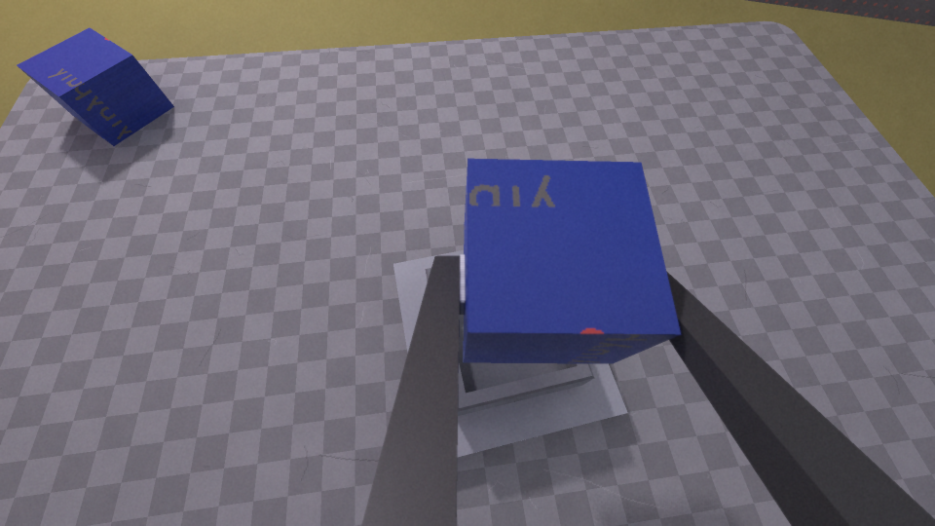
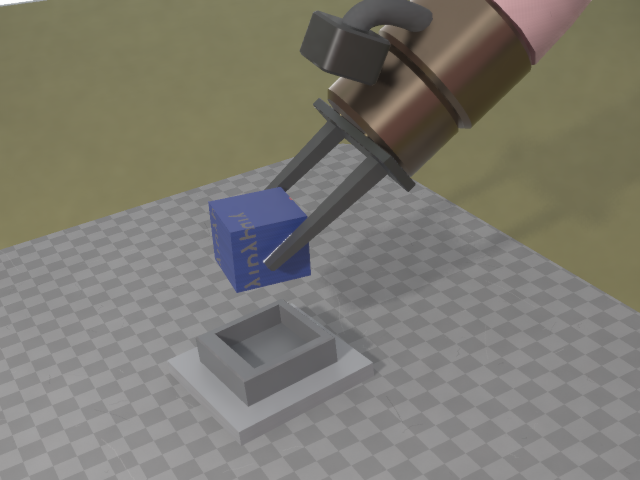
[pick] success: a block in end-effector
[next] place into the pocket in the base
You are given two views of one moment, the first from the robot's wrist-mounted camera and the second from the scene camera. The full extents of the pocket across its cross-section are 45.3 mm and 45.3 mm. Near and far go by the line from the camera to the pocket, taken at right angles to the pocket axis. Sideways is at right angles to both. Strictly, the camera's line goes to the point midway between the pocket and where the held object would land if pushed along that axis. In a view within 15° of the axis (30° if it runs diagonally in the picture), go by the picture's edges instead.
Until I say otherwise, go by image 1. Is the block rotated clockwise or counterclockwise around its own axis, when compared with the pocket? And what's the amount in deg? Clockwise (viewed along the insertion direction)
13 deg clockwise

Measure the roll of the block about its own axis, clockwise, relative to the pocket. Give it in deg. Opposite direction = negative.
+13

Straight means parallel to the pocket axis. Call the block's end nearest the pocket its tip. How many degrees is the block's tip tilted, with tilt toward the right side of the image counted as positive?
-2°

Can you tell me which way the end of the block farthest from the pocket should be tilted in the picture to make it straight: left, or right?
Left

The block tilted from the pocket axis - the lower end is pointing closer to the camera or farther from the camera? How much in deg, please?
3 deg farther

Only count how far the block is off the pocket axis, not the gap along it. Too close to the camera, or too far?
Too close.

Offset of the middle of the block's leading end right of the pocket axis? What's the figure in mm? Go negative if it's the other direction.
+4.4

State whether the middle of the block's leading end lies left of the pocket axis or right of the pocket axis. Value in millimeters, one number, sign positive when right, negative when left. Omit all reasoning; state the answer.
+4.4
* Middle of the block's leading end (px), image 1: [533, 292]
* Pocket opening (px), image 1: [506, 324]
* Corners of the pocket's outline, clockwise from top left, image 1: [441, 286], [541, 265], [577, 366], [465, 393]
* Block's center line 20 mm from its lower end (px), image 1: [547, 266]
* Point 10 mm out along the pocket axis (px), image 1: [509, 316]
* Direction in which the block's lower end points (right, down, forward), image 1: [-0.03, 0.41, 0.91]
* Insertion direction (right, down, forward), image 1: [-0.02, 0.46, 0.89]
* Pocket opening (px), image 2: [267, 334]
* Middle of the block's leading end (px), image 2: [261, 267]
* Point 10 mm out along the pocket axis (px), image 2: [265, 320]
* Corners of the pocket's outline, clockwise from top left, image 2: [214, 333], [278, 304], [321, 336], [254, 368]
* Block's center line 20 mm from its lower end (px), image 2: [259, 235]
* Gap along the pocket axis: 43.5 mm
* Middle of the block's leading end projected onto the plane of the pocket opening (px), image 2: [271, 330]
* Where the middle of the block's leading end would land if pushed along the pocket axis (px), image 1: [514, 333]

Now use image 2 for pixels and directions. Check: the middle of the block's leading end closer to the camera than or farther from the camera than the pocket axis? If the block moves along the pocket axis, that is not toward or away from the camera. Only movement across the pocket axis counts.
Farther

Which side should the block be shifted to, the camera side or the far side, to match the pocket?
The camera side, 3.9 mm.
